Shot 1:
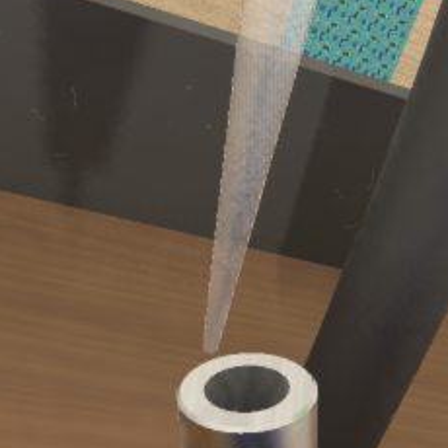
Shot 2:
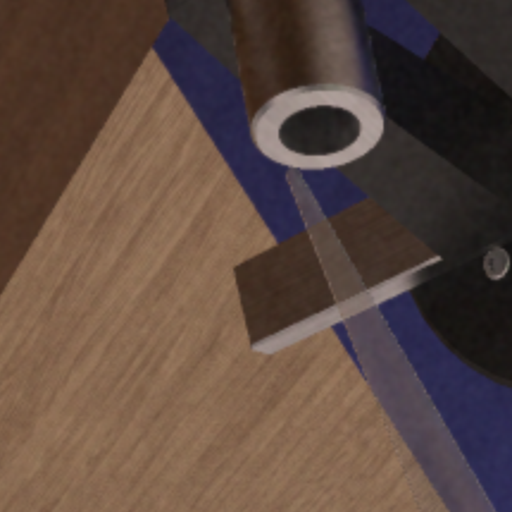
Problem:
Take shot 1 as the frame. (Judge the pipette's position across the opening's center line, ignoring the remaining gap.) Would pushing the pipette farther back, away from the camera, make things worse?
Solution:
Yes
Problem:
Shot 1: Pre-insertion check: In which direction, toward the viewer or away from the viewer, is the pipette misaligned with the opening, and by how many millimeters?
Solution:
Away from the viewer, 1.6 mm
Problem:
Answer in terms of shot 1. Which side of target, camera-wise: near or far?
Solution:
Far.
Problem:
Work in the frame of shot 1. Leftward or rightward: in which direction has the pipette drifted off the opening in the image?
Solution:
Leftward
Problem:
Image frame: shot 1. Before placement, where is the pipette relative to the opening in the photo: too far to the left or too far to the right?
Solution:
It's too far to the left.
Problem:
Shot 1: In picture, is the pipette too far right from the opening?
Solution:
No
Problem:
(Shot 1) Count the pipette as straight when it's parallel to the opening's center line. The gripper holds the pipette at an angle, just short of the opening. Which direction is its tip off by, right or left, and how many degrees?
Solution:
Left, 13.9 degrees
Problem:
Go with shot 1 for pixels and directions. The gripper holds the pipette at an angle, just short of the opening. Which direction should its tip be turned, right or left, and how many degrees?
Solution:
Right, 13.9 degrees
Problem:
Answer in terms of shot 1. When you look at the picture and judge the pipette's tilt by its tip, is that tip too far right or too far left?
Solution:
The tip is too far left.
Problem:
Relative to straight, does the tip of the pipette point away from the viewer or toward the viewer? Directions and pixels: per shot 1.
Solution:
away
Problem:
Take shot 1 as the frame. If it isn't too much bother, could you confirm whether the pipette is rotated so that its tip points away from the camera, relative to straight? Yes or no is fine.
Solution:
Yes
